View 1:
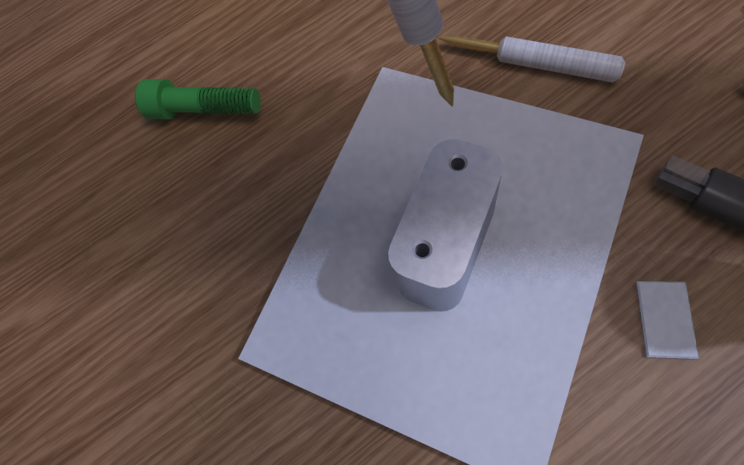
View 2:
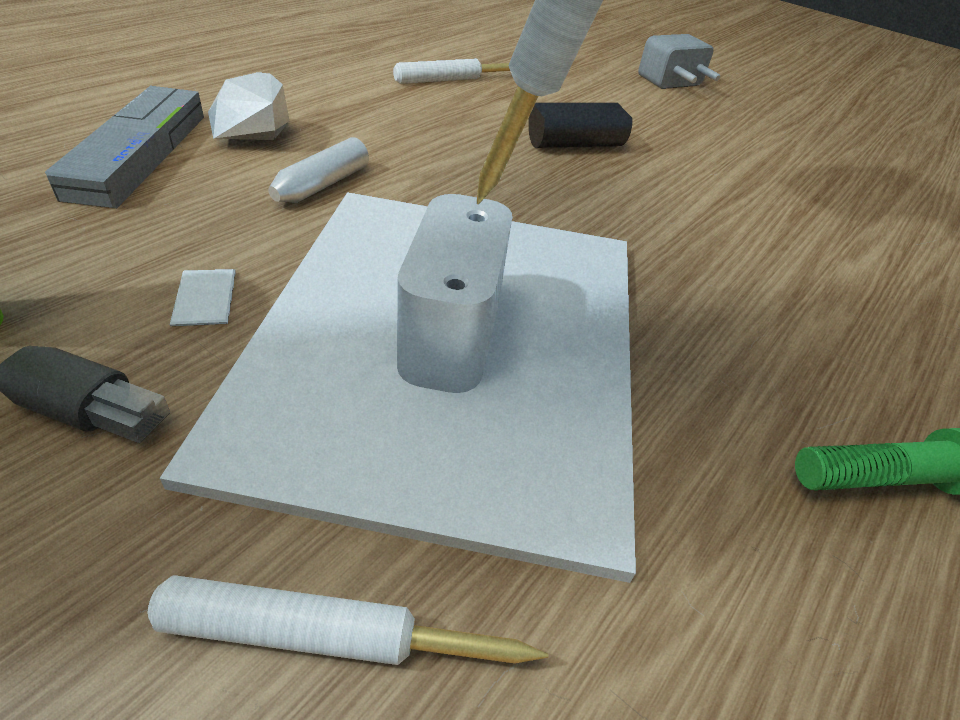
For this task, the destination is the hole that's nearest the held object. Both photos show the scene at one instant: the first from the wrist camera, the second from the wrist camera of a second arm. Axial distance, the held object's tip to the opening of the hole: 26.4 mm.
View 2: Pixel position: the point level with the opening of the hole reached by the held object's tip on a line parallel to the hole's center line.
(467, 293)
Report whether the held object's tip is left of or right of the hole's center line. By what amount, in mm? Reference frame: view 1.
2.3 mm left
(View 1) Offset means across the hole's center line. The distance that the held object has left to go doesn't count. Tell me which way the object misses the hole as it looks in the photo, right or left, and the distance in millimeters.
Left, 2.3 millimeters
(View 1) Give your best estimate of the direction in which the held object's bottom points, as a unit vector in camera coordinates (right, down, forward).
[0.37, 0.45, 0.81]
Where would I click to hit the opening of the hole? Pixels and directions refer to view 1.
(458, 162)
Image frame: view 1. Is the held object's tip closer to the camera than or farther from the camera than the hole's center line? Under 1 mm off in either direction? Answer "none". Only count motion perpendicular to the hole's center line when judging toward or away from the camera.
Farther
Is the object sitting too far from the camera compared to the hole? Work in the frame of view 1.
Yes
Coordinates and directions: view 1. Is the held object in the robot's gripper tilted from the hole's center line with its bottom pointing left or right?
Right
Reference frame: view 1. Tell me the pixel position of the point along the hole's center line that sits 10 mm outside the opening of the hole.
(458, 147)
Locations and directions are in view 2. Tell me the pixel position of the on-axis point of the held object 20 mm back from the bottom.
(512, 125)
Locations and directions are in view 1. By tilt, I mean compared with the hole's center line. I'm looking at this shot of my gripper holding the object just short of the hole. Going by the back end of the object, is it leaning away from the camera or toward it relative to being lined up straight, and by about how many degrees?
Away from the camera, 6°
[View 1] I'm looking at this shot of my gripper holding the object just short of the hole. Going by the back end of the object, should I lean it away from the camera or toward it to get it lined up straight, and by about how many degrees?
Toward the camera, 6°
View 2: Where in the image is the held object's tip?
(477, 203)
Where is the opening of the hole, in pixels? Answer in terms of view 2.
(456, 281)
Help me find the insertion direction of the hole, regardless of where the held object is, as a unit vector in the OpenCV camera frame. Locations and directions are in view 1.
[0.13, 0.37, 0.92]
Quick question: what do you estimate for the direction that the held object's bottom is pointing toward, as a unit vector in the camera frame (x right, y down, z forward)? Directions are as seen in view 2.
[-0.36, 0.63, 0.69]
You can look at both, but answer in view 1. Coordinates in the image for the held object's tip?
(452, 105)
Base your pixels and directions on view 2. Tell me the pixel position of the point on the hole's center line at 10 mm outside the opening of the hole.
(459, 250)
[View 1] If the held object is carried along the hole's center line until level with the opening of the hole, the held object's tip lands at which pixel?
(451, 149)
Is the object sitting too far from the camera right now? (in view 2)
No
